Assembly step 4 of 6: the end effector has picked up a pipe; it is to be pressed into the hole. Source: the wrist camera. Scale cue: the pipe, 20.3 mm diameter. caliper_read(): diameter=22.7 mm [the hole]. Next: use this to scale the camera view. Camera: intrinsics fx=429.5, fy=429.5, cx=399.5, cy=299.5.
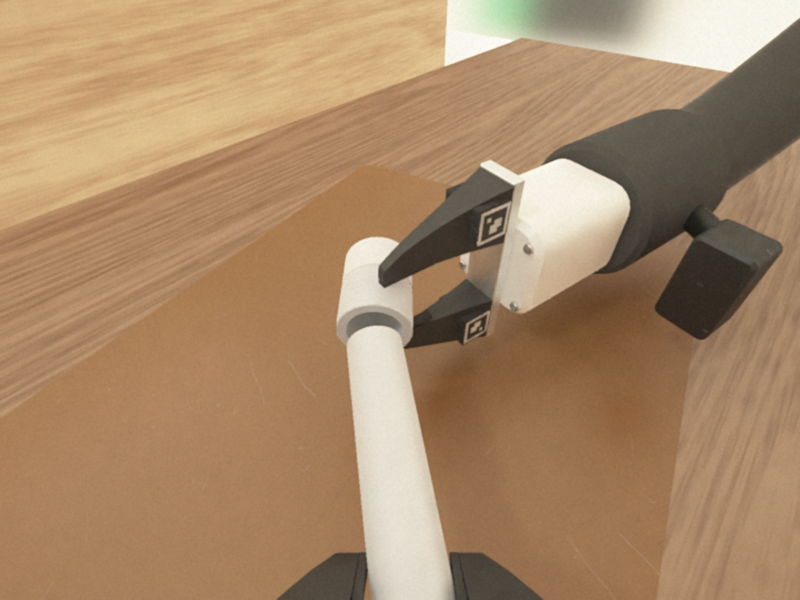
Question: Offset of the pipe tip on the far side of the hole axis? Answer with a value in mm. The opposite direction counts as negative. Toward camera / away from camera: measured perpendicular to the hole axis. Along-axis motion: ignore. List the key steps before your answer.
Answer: Leading end at (374, 344), hole at (374, 331)
Gap along the axis ≈ 10.1 mm
Pushed straight in, it lands at (375, 324)
Its miss has a component of 7.5 px closer to the camera
Scale that way ≈ 1.69 px/mm
Offset = 7.5 / 1.69 = 4.4 mm
Answer: -4.4
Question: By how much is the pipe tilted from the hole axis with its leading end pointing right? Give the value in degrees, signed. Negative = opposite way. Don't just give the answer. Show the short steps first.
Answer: Leading end at (374, 344)
50 mm back along its center line: (394, 477)
If it were straight, that would be at (366, 480)
The difference has a component of 28.2 px right
At about 3.47 px/mm, that's 28.2 / 3.47 = 8.1 mm
Its back end leans asin(8.1 / 50) = 9° that way, so its leading end points left
Answer: -9
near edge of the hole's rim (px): (375, 311)
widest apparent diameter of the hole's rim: 57 px
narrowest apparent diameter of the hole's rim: 38 px
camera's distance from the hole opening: 17.0 cm
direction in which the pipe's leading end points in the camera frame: [-0.16, -0.70, 0.70]
